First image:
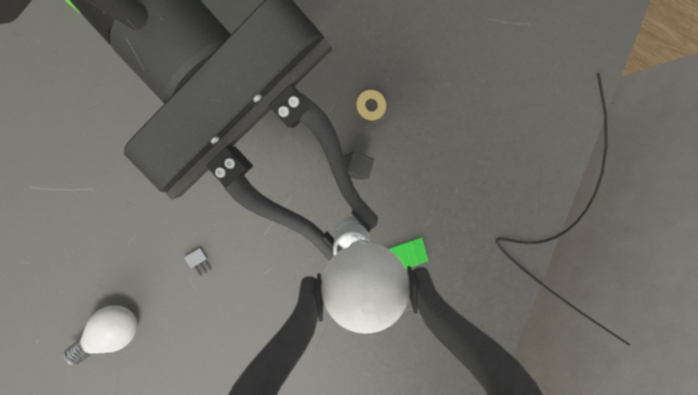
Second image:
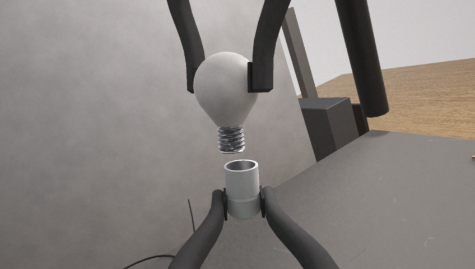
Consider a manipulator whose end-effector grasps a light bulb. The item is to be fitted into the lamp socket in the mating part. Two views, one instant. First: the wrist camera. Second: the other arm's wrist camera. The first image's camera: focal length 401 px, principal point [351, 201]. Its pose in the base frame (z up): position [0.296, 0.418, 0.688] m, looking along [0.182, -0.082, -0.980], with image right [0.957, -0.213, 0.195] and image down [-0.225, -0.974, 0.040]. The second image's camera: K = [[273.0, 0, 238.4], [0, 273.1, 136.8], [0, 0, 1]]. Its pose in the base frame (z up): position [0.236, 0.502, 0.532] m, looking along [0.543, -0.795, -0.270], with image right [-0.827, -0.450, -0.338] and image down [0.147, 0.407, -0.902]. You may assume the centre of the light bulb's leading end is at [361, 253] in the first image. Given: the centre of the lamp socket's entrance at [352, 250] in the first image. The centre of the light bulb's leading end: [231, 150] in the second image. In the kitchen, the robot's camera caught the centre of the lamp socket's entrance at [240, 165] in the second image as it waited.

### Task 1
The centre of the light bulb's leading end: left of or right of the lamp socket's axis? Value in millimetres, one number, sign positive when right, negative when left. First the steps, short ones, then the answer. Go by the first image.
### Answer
Leading end at [361, 253], lamp socket at [352, 250]
Gap along the axis ≈ 9.7 mm
Pushed straight in, it lands at [360, 246]
Its miss has a component of 8.1 px right
Scale that way ≈ 1.79 px/mm
Offset = 8.1 / 1.79 = 4.5 mm
Answer: 4.5
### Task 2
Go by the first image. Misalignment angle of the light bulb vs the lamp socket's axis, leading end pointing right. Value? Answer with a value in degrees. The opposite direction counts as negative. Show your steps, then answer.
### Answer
Leading end at [361, 253]
50 mm back along its center line: [366, 298]
If it were straight, that would be at [366, 298]
The difference has a component of 0.0 px left
At about 2.41 px/mm, that's 0.0 / 2.41 = 0.0 mm
Its tail end leans asin(0.0 / 50) = 0° that way
Answer: 0
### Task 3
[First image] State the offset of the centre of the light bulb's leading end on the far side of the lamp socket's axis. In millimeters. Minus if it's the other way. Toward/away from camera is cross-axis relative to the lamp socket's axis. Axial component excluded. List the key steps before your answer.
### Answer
The first image: leading end at [361, 253], lamp socket at [352, 250]
The second image: leading end at [231, 150], lamp socket at [240, 165]
Let g be the gap along the axis, d the offset away from the first image's camera, and s the offset to the right in the first image
s ≈ 4.6 mm
In the first image it looks 1.7 mm out along the axis: 0.37 g + 0.93 d - 0.03 s = 1.7
In the second image it looks 9.6 mm out along the axis: 0.94 g + 0.27 d + 0.2 s = 9.6
Solving: g = 9.8 mm, d = -1.9 mm
Answer: -1.9
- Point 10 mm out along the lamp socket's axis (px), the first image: [353, 257]
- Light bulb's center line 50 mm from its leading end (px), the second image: [225, 67]
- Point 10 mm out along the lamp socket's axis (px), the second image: [239, 149]
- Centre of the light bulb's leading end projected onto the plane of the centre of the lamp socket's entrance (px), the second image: [233, 165]
